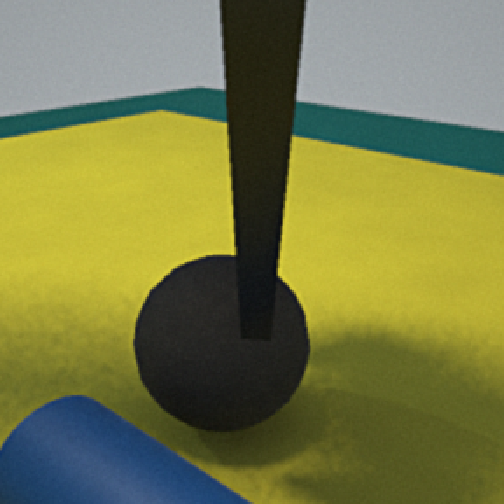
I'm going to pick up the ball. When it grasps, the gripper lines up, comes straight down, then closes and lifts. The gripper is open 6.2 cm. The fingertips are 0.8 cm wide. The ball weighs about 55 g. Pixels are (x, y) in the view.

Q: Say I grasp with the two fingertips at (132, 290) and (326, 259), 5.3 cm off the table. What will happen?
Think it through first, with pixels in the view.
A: Way in: clear.
The fingers overlap it by 0.4 cm from their tips.
They meet a corner or a slope.
That's too steep for friction to hold.
Answer: It slips out of the fingers as they lift.
